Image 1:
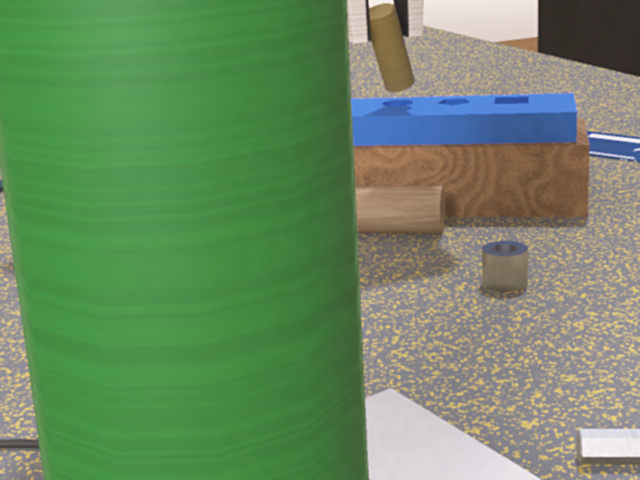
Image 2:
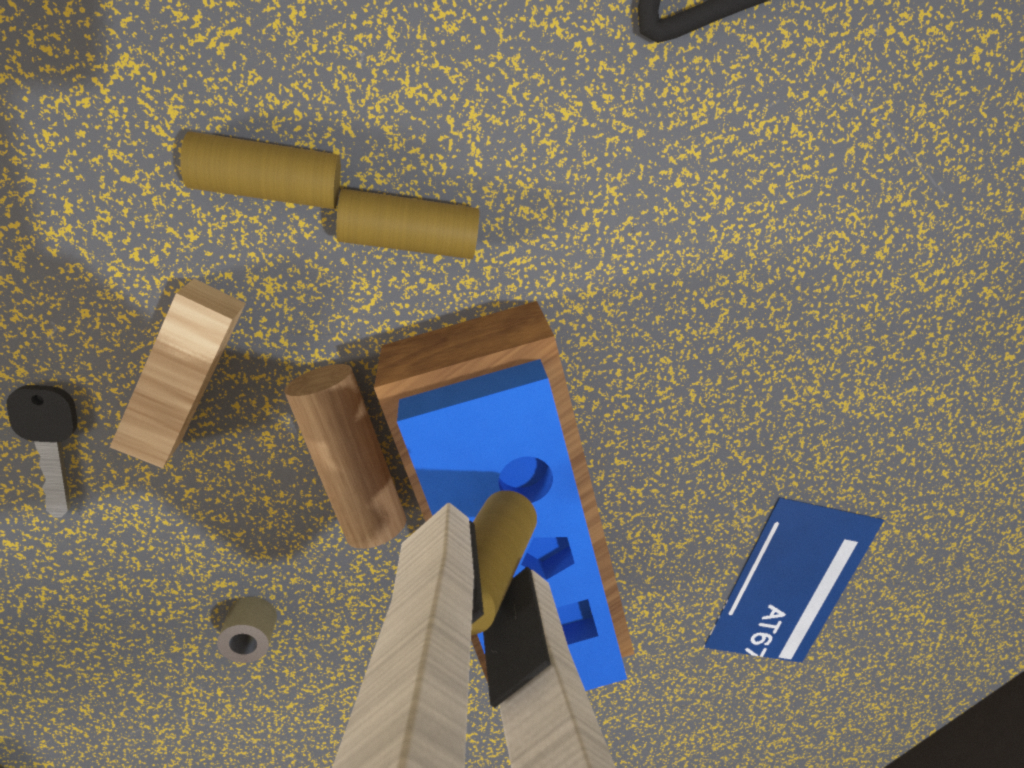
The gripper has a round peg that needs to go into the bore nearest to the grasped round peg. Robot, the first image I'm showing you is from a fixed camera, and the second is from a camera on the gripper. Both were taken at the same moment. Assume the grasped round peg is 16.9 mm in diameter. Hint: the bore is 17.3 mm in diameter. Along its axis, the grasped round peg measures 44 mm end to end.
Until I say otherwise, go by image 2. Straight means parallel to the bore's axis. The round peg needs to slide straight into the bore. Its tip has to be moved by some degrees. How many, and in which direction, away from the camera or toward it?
9 degrees, toward the camera.
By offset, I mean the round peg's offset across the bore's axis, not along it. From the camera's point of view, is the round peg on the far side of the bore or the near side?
The far side
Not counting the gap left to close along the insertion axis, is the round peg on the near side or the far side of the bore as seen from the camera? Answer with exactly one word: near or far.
far
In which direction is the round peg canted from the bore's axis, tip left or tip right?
right
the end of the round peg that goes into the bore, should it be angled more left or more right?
left
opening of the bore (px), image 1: [397, 103]
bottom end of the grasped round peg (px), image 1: [399, 83]
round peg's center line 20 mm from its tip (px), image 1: [390, 51]
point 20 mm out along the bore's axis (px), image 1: [396, 67]
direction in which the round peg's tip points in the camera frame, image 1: [0.29, 0.76, 0.58]
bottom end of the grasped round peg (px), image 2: [509, 515]
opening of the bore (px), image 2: [525, 480]
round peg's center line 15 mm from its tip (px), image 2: [495, 541]
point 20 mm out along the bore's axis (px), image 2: [534, 517]
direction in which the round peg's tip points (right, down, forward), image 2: [0.26, -0.31, 0.91]
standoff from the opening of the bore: 12.2 mm
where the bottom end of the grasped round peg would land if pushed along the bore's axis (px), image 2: [505, 493]
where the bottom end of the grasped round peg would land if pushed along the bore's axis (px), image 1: [400, 105]
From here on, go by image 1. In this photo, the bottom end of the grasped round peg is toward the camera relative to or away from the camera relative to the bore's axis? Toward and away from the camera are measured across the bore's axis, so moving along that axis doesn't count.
toward
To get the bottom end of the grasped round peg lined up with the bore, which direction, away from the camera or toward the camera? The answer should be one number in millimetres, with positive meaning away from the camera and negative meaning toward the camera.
7.6
